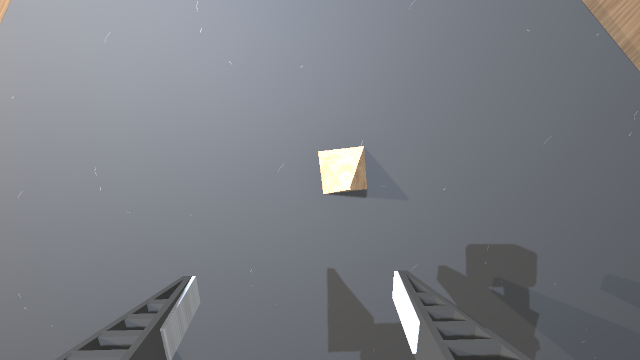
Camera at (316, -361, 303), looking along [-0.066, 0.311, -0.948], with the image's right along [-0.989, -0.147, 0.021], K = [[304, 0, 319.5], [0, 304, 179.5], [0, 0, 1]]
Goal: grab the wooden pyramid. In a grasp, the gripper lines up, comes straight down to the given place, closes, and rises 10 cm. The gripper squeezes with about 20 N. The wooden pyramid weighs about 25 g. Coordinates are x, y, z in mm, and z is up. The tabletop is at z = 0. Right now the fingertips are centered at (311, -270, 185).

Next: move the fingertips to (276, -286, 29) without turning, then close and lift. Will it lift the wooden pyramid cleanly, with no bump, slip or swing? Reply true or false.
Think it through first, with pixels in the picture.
Open fingertips: (296, 169) and (391, 167)
Their height above the table: 29 mm
Way in: clear.
The fingers overlap it by 19 mm from their tips.
Width at the pads: 22 mm
Once gripped, the pads press on it about 25° from head-on.
Weight: about 25 g
Center of mass: (344, 174), 8 mm horizontally from the middle of where it's gripped
The pads can hold that.
Answer: true

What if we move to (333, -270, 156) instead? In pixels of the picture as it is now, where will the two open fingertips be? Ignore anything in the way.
(177, 249) and (341, 245)

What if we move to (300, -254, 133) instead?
(244, 258) and (384, 255)

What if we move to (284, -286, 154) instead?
(270, 232) and (434, 228)

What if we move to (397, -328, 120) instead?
(92, 117) and (246, 115)

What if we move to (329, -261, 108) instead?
(211, 224) and (338, 221)

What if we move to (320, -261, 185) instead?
(179, 301) and (371, 296)

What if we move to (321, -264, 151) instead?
(202, 255) and (360, 251)

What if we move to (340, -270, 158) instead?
(163, 250) and (329, 246)
